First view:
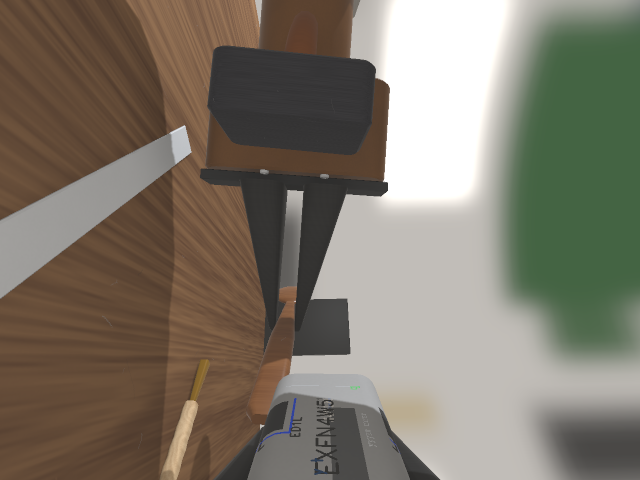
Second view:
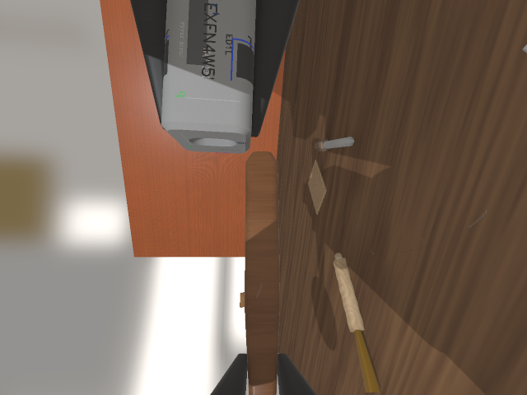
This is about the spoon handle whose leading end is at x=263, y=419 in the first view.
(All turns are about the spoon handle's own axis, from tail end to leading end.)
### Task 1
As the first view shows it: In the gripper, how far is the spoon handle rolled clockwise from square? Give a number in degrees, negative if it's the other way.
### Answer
0.0
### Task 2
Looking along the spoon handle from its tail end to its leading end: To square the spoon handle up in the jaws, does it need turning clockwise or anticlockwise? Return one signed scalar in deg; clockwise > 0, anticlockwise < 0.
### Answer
0.0
